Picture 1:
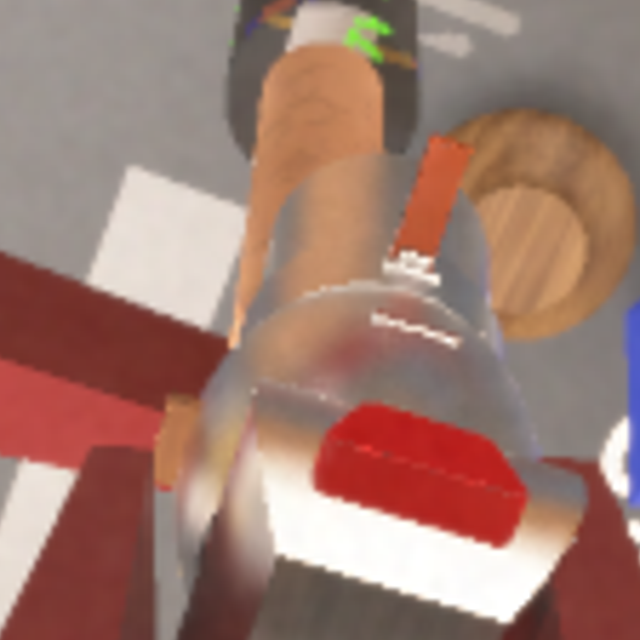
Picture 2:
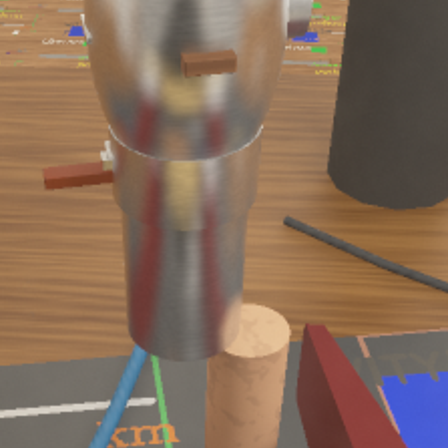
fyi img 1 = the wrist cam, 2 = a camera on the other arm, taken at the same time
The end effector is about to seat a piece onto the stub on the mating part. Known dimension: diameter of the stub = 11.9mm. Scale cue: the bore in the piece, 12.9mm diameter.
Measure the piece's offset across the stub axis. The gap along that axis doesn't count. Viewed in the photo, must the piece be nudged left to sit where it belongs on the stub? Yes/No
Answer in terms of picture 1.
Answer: Yes

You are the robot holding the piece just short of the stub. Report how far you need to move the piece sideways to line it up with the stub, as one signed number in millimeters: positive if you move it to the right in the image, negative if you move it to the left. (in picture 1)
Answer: -5.1 mm

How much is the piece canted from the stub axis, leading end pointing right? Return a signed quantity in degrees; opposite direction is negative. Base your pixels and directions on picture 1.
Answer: 1

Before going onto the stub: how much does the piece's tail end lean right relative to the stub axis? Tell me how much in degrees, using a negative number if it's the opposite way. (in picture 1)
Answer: -1

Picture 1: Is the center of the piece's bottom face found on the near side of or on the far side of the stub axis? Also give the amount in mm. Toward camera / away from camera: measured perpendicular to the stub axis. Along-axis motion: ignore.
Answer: near side, 8.2 mm

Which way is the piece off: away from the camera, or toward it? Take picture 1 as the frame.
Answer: toward
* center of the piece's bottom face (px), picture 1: (378, 258)
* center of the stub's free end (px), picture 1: (308, 356)
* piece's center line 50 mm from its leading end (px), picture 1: (358, 523)
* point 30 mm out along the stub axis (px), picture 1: (298, 516)
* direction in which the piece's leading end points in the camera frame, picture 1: [0.01, -0.44, 0.90]
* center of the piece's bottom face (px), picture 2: (183, 323)
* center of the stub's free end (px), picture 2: (249, 329)
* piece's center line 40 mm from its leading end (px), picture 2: (185, 64)
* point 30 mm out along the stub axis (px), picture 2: (263, 144)
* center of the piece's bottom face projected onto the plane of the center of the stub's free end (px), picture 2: (183, 325)
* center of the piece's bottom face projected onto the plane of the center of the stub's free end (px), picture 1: (378, 257)
